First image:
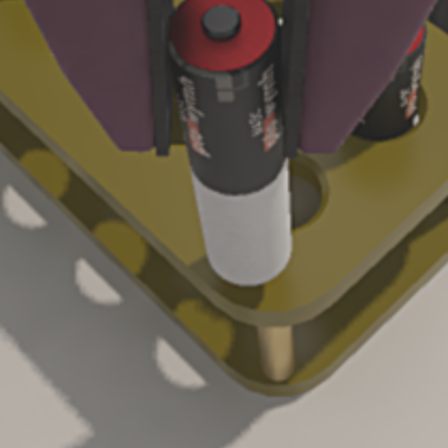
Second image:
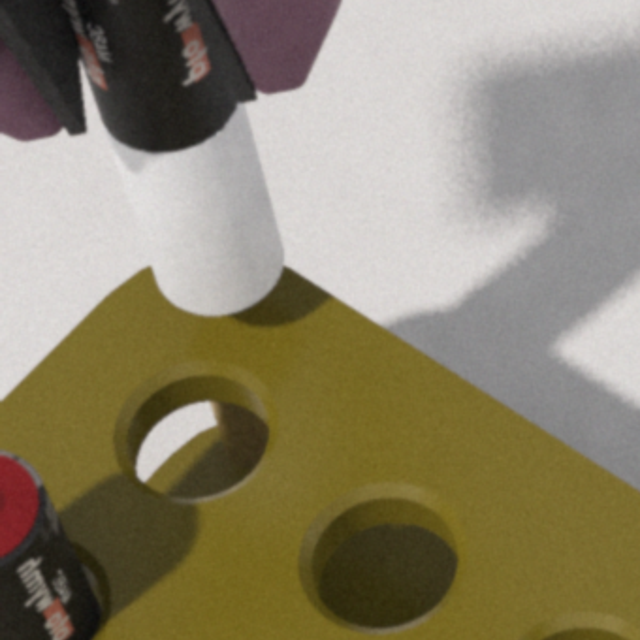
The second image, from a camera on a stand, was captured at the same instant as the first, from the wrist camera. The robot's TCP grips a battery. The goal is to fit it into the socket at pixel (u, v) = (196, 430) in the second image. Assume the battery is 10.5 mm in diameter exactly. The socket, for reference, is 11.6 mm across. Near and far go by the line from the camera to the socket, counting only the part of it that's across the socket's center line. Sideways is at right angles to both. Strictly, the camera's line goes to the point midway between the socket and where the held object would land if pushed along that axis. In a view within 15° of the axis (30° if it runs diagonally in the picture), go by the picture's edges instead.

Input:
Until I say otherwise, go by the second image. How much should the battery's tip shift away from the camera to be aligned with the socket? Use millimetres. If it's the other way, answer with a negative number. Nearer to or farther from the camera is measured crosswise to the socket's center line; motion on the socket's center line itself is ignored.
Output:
-11

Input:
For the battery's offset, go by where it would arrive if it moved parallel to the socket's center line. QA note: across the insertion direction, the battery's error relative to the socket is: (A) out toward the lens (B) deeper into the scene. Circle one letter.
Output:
B
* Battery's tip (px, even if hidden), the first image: (249, 248)
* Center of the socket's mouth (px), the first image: (279, 190)
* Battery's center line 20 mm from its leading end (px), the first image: (238, 165)
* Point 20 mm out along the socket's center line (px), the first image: (274, 107)
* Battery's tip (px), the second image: (220, 263)
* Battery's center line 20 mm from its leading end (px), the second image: (175, 117)
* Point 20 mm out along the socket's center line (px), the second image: (148, 296)
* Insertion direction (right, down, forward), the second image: [0.01, 0.55, 0.83]
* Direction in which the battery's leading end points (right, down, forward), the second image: [0.01, 0.55, 0.83]
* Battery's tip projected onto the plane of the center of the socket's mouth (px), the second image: (233, 304)
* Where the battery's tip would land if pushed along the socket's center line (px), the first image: (251, 269)

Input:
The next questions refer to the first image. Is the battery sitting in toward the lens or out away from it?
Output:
in
